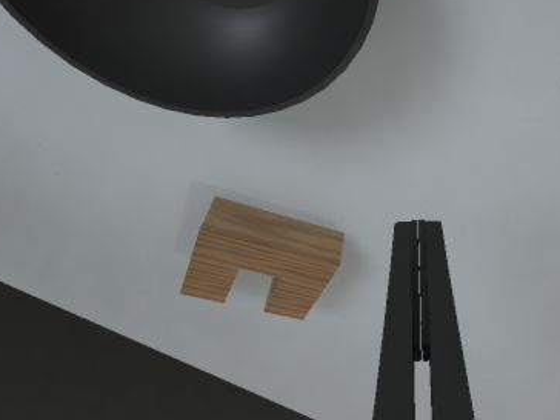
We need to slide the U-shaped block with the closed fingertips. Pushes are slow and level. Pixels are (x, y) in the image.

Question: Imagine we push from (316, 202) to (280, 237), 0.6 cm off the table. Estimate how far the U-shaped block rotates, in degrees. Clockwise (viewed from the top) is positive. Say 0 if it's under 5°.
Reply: 0
